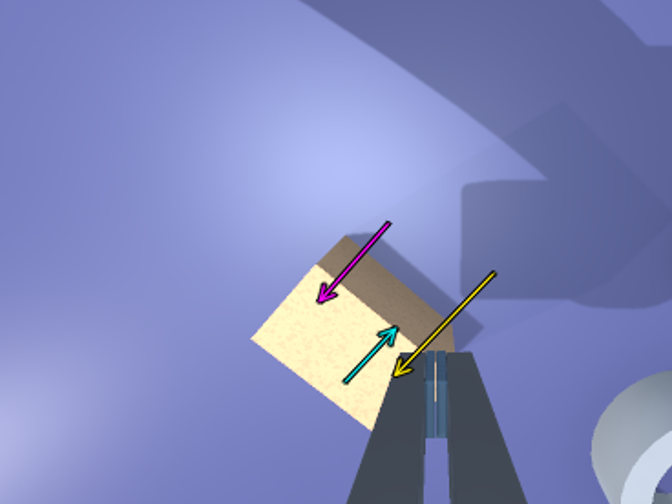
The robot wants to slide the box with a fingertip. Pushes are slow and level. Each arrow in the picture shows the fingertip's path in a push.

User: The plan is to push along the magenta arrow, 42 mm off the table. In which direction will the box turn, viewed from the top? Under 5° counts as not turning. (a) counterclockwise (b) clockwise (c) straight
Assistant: a
